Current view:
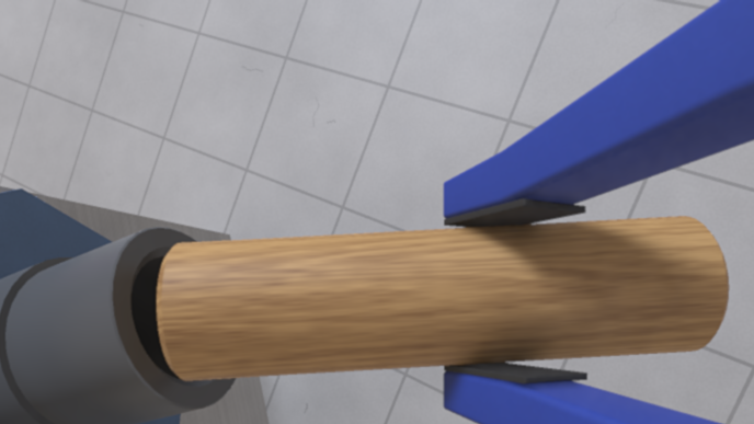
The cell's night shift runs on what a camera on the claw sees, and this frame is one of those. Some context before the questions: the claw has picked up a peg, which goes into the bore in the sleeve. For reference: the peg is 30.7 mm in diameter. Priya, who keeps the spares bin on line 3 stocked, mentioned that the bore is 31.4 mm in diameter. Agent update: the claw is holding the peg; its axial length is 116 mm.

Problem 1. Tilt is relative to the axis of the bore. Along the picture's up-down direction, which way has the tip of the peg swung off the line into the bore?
Upward

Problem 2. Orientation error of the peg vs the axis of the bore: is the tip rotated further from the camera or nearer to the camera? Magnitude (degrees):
22 deg nearer

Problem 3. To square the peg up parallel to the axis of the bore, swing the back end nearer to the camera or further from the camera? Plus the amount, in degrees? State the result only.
22 deg nearer

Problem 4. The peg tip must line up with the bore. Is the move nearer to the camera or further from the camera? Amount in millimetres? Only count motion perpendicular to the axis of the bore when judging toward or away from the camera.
10.0 mm further

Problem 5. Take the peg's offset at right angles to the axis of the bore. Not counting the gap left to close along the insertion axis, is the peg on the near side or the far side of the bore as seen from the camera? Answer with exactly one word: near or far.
near
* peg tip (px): [178, 312]
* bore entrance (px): [186, 315]
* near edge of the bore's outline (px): [142, 330]
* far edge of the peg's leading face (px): [195, 301]
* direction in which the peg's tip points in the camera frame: [-1.00, 0.06, -0.01]
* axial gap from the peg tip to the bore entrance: 6.2 mm
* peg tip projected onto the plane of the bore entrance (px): [157, 318]
